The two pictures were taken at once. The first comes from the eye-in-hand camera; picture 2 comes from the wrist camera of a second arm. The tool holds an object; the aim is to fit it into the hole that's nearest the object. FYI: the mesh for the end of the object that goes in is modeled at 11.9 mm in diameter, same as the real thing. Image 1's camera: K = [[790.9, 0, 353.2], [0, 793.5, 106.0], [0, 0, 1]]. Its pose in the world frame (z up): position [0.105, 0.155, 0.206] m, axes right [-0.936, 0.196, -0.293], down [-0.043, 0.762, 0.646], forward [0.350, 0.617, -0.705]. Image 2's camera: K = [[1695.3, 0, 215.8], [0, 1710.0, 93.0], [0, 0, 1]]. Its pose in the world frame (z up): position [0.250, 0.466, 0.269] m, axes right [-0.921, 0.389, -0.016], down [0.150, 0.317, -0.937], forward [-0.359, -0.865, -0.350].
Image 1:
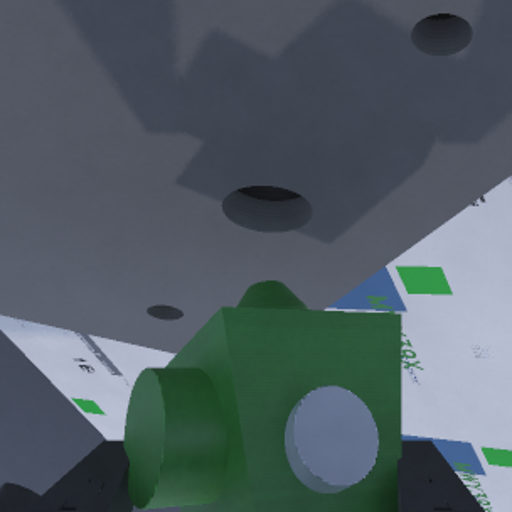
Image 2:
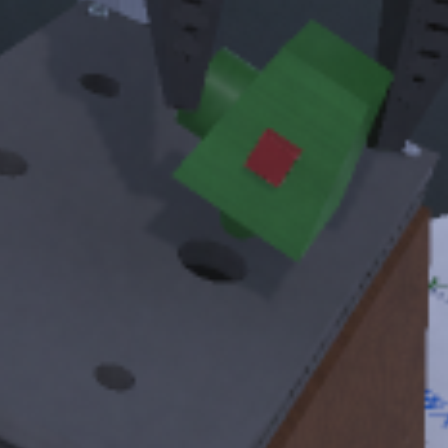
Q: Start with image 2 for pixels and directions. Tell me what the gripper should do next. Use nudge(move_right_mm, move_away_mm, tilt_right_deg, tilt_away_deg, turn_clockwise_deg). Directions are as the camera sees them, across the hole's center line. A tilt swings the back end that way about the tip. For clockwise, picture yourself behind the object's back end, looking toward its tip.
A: nudge(-1.6, 3.9, -12, -1, 0)
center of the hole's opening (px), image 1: [267, 210]
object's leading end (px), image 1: [265, 288]
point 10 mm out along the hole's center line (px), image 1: [260, 278]
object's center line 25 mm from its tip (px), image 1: [290, 494]
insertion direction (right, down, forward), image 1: [0.03, -0.79, 0.62]
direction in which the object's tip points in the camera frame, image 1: [-0.17, -0.81, 0.56]
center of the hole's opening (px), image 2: [213, 261]
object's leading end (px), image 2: [234, 228]
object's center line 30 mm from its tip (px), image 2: [325, 84]
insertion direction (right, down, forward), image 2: [-0.27, 0.86, 0.44]
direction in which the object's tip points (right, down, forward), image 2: [-0.47, 0.78, 0.42]
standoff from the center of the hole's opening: 9.4 mm
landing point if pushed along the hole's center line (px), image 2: [218, 276]
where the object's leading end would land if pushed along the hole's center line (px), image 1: [272, 225]
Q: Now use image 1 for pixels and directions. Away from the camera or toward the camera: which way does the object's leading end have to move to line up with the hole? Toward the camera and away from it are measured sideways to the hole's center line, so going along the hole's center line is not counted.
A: toward
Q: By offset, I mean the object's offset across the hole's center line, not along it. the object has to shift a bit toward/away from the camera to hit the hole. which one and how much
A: toward, 4.1 mm
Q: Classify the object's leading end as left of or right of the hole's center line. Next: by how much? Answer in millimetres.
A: right, 0.9 mm
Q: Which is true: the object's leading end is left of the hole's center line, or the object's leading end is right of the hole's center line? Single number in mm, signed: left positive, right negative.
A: -0.9
